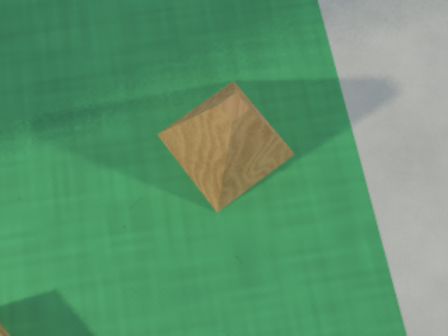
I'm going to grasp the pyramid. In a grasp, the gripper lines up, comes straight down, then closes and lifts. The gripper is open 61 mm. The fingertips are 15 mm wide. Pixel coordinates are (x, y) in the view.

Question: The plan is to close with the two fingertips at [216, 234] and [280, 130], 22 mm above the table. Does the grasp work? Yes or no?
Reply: No
